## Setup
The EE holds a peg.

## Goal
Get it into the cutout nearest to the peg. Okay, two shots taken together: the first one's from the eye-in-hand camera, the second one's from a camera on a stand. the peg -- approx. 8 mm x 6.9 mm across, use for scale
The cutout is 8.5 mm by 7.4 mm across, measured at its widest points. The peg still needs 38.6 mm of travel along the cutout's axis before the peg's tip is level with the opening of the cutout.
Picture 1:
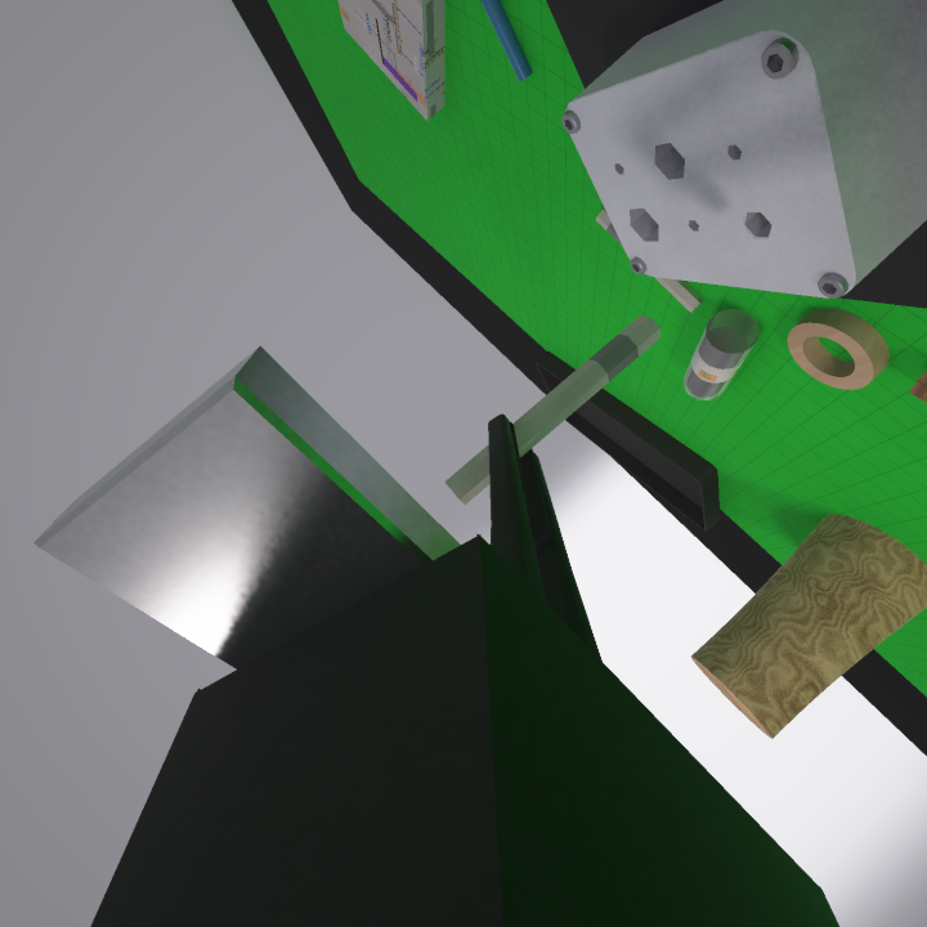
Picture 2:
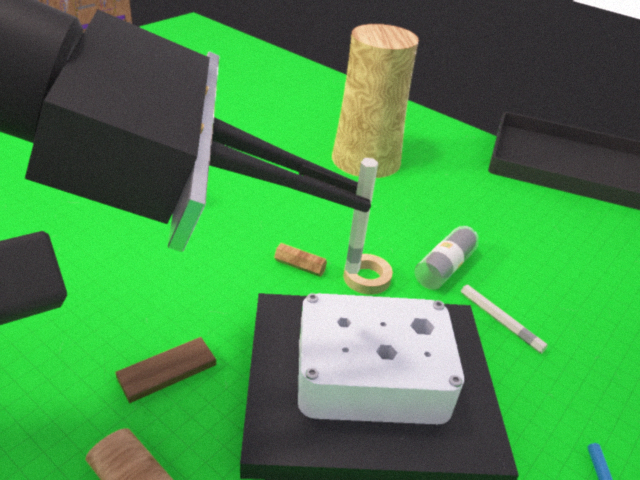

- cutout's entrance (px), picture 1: (756, 225)
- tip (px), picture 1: (650, 326)
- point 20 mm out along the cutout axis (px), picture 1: (701, 276)
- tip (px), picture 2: (352, 269)
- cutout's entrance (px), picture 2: (344, 322)
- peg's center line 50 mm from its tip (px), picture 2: (364, 193)
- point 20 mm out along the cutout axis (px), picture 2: (348, 296)
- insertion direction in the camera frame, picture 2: [-0.08, 0.78, 0.62]
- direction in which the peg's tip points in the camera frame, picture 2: [-0.08, 0.75, 0.65]
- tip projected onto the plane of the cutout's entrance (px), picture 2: (344, 320)
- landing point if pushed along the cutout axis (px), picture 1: (757, 228)

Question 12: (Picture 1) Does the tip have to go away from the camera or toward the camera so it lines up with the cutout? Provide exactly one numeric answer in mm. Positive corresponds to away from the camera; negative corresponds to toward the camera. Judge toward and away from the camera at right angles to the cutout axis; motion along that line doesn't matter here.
-0.6

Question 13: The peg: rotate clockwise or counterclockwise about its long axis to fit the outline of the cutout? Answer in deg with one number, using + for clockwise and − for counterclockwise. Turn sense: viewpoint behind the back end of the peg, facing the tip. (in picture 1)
+5

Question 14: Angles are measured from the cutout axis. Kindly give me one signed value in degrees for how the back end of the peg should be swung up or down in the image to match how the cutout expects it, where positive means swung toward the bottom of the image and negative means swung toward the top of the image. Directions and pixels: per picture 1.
+2°

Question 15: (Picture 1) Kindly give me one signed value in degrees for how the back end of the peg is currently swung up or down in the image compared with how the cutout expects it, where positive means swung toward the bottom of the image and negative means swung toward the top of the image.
-2°

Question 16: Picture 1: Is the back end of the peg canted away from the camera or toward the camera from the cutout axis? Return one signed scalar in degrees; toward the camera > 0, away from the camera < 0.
+1

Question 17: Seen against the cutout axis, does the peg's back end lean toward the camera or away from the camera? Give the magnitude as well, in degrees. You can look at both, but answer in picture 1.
toward, 1°

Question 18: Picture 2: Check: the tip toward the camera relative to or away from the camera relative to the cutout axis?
away

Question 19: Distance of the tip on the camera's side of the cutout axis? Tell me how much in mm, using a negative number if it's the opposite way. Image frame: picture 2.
-1.0
